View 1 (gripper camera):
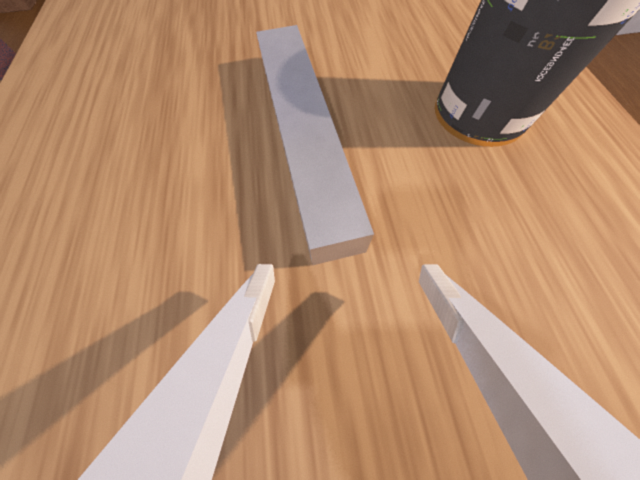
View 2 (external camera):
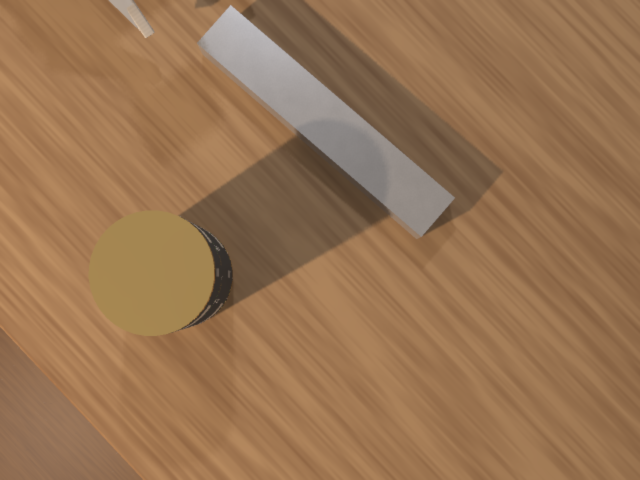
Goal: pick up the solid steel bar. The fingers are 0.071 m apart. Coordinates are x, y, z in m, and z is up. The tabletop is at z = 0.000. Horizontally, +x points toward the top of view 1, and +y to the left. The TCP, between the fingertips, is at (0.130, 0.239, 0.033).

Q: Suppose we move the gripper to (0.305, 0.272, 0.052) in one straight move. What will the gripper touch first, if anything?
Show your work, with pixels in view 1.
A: Path of the gripper's tip: (346, 273) to (291, 22)
Height above the table: 0.033 m to 0.052 m
Nothing is in the way.
Answer: Nothing
